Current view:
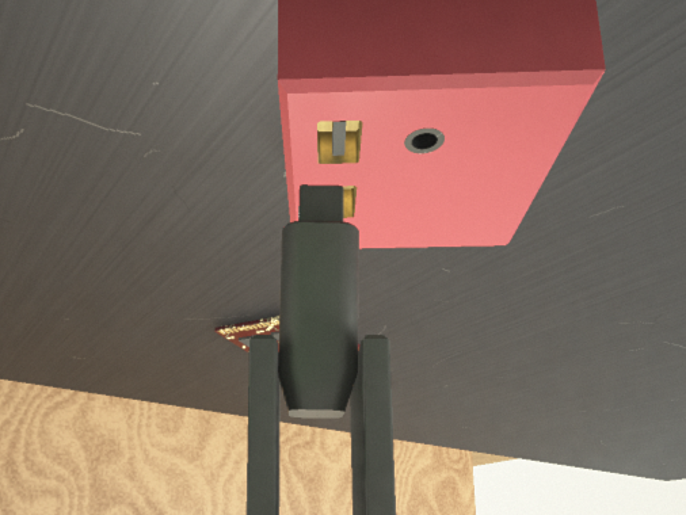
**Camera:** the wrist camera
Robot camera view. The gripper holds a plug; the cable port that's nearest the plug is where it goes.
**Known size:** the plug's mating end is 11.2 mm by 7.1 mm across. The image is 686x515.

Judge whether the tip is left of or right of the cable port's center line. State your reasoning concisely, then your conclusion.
Tip at [320, 199], cable port at [339, 143]
Gap along the axis ≈ 10.7 mm
Pushed straight in, it lands at [319, 144]
Its miss has a component of 19.5 px left
Scale that way ≈ 5.83 px/mm
Offset = 19.5 / 5.83 = 3.3 mm
Answer: Left
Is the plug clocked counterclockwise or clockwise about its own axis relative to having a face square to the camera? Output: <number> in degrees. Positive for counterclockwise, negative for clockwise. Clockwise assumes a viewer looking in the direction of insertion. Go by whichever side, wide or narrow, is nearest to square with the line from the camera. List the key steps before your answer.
Across its tip, its midline runs from [299, 199] to [341, 200]
Square to the camera, that would run from [299, 199] to [341, 199]
So it's rolled about 2° clockwise
Answer: -2
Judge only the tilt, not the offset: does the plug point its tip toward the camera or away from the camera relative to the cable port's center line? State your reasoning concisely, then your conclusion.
If it were straight, the plug would be seen about 58° from end-on
It's seen about 65° from end-on
Its tail end leans 65 - 58 = 7° away from the camera, so its tip points toward the camera
Answer: Toward
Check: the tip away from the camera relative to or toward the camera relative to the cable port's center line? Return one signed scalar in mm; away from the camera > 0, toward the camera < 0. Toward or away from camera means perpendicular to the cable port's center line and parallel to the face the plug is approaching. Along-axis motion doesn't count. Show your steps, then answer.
Tip at [320, 199], cable port at [339, 143]
Gap along the axis ≈ 10.7 mm
Pushed straight in, it lands at [319, 144]
Its miss has a component of 0.5 px away from the camera
Scale that way ≈ 3.69 px/mm
Offset = 0.5 / 3.69 = 0.1 mm
Answer: 0.1
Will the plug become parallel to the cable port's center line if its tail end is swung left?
No
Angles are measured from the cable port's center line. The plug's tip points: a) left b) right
b
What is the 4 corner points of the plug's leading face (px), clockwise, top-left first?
[299, 183], [344, 184], [339, 214], [298, 213]
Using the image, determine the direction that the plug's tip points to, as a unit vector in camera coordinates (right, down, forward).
[0.02, -0.99, 0.13]
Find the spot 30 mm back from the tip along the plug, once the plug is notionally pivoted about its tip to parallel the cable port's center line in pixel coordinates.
[322, 369]
